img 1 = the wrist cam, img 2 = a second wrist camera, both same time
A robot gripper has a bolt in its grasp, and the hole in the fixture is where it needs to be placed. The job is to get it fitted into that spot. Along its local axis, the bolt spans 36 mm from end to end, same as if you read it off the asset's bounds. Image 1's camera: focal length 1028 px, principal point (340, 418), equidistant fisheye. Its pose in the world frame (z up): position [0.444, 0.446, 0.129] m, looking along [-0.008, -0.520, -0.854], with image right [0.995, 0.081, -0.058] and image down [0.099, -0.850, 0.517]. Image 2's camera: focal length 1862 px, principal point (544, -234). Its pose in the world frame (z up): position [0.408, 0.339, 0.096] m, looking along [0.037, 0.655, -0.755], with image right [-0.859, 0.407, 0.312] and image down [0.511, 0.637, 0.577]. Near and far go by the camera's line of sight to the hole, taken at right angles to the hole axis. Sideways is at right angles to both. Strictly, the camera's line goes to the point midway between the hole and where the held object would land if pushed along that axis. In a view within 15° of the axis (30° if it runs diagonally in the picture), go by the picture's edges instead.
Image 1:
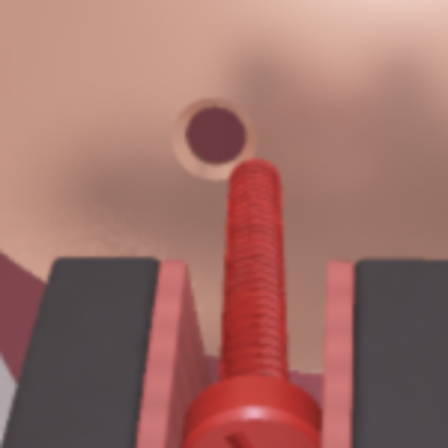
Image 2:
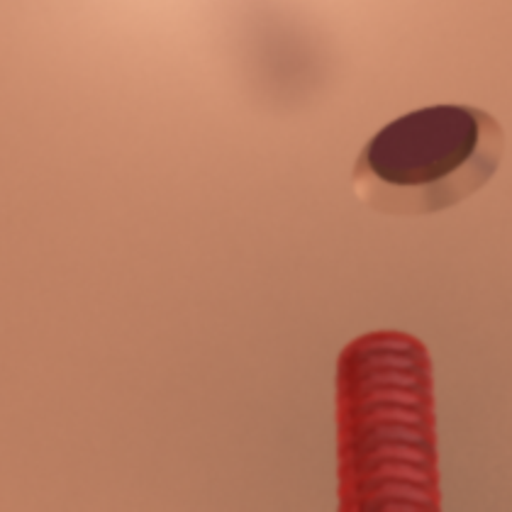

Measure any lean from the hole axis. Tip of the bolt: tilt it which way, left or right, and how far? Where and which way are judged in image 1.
12° to the right
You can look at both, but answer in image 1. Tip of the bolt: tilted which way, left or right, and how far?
12° to the left
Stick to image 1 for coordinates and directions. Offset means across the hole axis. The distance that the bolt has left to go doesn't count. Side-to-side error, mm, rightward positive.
5 mm
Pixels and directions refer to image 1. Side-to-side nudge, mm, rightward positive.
-5 mm
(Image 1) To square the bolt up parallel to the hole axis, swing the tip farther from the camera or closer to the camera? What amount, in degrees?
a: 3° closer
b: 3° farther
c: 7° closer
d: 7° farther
d
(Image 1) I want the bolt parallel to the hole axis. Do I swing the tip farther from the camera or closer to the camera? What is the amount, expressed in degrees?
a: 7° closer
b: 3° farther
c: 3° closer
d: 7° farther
d
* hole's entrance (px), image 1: (213, 139)
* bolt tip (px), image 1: (254, 180)
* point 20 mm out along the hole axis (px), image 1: (172, 204)
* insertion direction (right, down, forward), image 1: [0.06, -0.52, 0.85]
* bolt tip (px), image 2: (383, 360)
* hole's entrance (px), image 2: (429, 161)
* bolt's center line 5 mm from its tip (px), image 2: (387, 441)
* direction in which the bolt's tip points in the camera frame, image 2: [-0.11, -0.51, 0.85]
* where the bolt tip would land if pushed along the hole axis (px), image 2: (337, 207)
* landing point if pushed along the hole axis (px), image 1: (268, 149)
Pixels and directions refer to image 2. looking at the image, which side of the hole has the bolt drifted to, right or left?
left
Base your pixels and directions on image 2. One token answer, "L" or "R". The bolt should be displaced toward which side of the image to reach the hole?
R
